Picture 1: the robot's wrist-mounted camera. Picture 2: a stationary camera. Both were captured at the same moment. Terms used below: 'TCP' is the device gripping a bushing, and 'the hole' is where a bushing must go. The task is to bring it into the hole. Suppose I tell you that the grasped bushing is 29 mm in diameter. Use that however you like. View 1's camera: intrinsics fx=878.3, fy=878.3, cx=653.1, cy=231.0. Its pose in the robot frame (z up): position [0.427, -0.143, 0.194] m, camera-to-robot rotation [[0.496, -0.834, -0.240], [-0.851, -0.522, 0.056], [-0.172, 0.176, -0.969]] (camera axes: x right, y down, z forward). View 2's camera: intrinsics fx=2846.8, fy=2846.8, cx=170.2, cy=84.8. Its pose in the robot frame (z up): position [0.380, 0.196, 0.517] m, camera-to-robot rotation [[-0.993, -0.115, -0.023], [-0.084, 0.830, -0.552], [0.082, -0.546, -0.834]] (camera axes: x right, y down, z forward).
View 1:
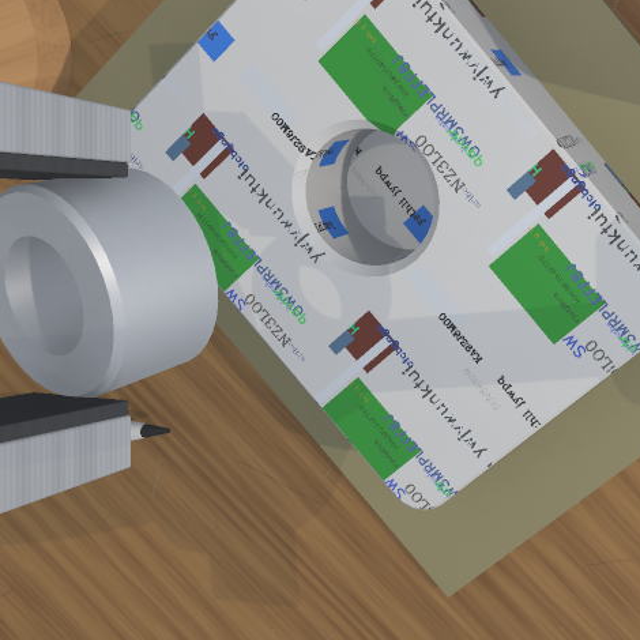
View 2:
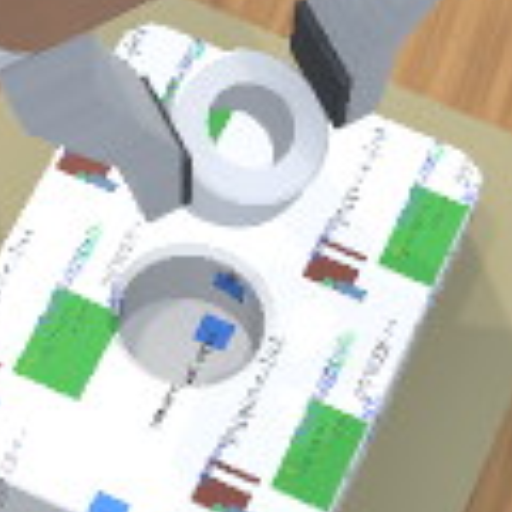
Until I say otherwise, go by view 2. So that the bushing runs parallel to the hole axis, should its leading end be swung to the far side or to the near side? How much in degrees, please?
11° to the near side
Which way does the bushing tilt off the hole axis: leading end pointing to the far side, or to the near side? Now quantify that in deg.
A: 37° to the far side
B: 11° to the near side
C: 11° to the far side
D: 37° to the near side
C
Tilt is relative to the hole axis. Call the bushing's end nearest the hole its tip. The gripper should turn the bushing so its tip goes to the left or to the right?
So the tip goes to the right.
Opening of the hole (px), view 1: [364, 199]
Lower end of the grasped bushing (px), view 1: [146, 268]
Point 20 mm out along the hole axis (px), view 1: [312, 214]
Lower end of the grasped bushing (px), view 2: [230, 151]
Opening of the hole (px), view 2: [192, 315]
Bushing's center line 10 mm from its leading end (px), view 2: [245, 133]
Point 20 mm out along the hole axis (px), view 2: [201, 265]
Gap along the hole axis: 61.9 mm
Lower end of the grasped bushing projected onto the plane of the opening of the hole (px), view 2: [199, 316]
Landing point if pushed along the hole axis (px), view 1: [361, 204]
